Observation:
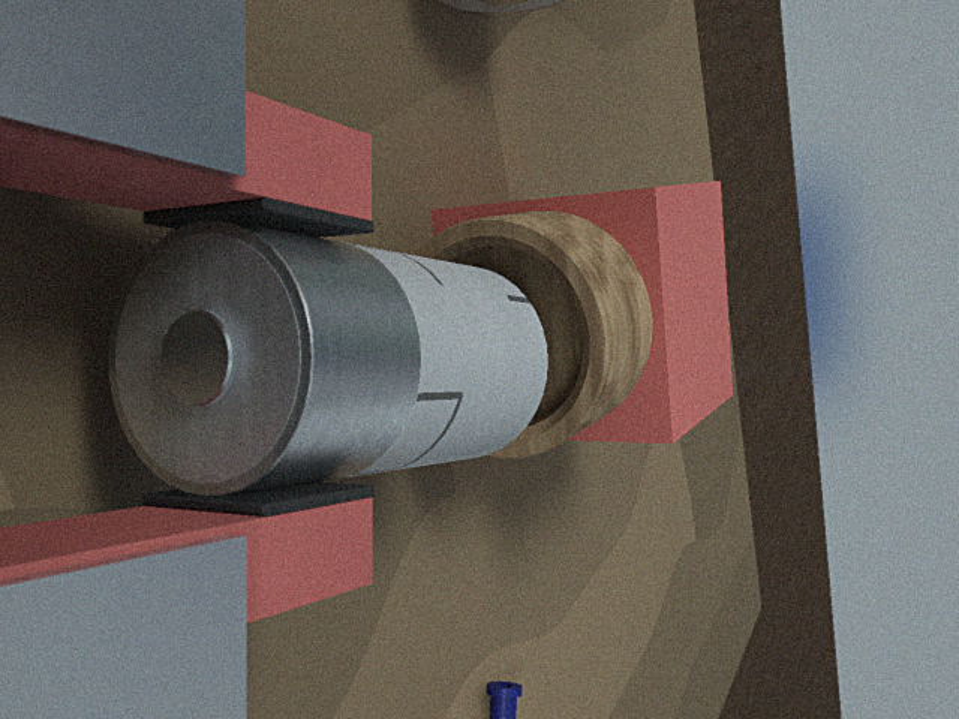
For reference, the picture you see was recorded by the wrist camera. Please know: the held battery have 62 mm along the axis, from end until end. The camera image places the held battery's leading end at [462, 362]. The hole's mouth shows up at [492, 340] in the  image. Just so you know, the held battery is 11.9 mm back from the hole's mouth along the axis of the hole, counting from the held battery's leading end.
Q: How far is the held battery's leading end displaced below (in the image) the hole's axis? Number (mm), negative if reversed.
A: 2

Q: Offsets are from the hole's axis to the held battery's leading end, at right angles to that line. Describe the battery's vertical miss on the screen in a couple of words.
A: Too far down

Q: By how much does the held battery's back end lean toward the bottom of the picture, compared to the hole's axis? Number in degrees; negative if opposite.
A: -11

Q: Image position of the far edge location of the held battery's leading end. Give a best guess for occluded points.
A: [386, 388]

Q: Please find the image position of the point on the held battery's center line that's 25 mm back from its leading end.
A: [377, 361]

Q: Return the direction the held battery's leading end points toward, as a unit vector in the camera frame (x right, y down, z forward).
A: [0.49, 0.01, 0.87]

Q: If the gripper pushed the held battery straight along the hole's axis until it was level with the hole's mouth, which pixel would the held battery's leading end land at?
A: [494, 350]
